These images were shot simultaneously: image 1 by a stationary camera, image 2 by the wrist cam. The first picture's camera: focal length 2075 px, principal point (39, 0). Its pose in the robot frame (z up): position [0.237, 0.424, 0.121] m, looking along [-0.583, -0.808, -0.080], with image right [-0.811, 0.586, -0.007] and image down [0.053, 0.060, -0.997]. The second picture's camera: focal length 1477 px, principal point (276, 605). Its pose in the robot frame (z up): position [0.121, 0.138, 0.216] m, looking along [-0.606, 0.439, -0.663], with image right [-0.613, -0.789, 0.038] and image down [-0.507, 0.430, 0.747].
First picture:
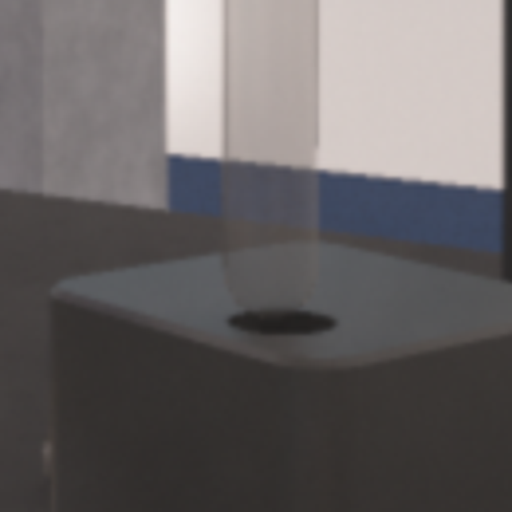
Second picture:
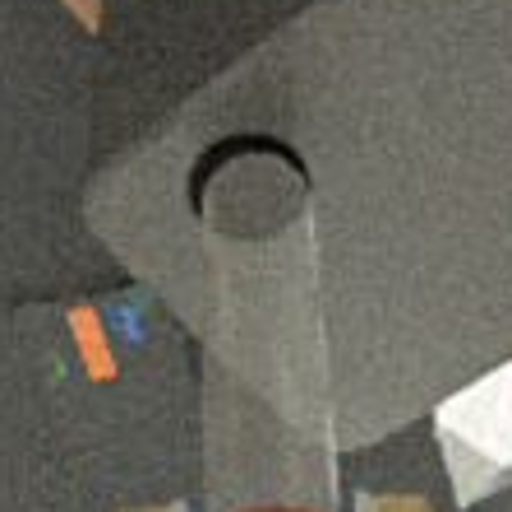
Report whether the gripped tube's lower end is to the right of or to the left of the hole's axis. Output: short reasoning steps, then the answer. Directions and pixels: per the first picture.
Tip at (270, 315), hole at (282, 322)
Gap along the axis ≈ 0.8 mm
Pushed straight in, it lands at (270, 320)
Its miss has a component of 11.9 px to the left
Scale that way ≈ 6.88 px/mm
Offset = 11.9 / 6.88 = 1.7 mm
So: Left
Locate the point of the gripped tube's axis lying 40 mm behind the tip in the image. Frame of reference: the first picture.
(270, 43)
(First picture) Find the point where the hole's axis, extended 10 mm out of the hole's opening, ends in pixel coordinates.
(282, 254)
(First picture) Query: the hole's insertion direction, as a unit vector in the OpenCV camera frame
[0.01, 1.00, 0.08]
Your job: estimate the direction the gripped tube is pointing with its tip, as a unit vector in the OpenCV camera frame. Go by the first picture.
[0.01, 1.00, 0.08]
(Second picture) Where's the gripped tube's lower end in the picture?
(255, 180)
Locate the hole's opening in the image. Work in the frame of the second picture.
(248, 188)
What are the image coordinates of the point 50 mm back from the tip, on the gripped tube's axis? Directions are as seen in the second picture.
(268, 446)
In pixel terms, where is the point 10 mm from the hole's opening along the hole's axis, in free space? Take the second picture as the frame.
(250, 233)
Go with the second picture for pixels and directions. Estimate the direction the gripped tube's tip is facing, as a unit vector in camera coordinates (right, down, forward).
[-0.04, -0.75, 0.66]
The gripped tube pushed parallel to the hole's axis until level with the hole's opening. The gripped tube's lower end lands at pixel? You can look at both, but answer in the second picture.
(255, 177)
